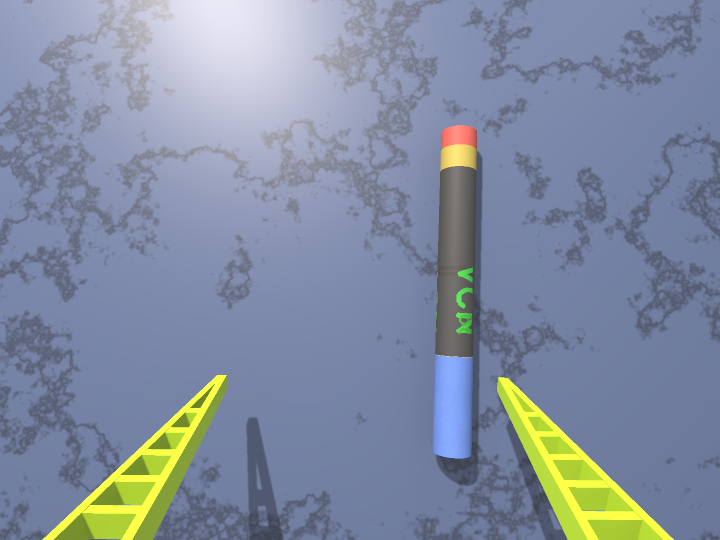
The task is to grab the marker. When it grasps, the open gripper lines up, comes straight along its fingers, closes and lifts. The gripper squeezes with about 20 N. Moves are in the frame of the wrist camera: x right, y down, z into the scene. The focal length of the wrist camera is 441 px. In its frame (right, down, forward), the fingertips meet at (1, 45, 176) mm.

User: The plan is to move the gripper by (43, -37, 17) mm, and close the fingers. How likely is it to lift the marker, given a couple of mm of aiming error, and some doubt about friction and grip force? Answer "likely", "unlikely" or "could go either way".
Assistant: likely
